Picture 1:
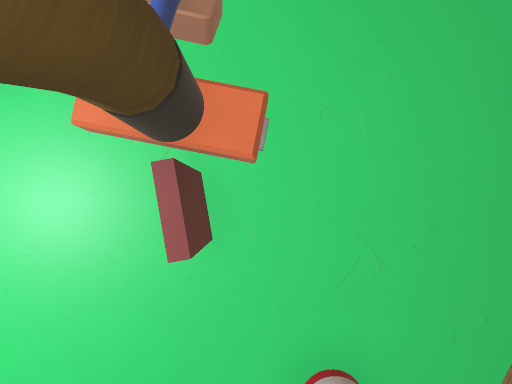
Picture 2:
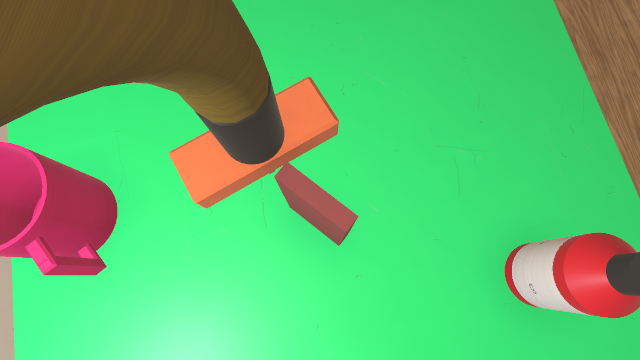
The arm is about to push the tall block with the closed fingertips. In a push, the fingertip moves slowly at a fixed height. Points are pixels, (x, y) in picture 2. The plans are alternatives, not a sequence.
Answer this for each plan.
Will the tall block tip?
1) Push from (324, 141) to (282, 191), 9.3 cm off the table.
Yes.
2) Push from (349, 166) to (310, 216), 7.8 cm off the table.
Yes.
